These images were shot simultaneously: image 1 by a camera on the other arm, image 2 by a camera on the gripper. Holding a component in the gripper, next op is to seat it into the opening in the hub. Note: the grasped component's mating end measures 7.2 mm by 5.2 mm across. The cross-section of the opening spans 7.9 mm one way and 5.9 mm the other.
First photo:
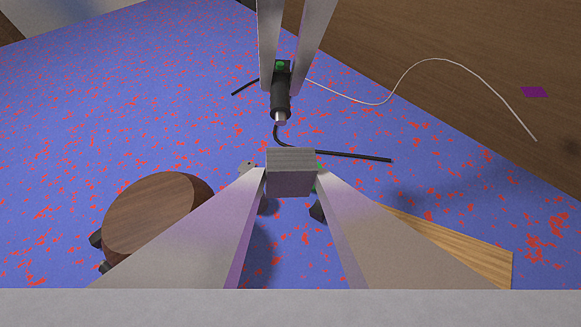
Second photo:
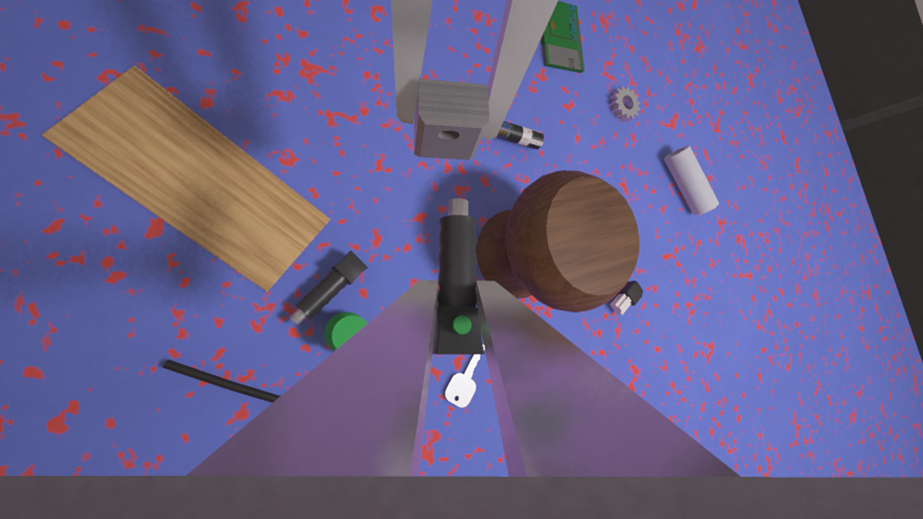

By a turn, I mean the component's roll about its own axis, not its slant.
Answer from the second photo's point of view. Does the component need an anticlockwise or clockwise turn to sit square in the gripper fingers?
anticlockwise

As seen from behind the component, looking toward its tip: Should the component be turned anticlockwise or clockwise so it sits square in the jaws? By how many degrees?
anticlockwise, 8.5°

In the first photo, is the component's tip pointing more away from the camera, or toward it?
toward
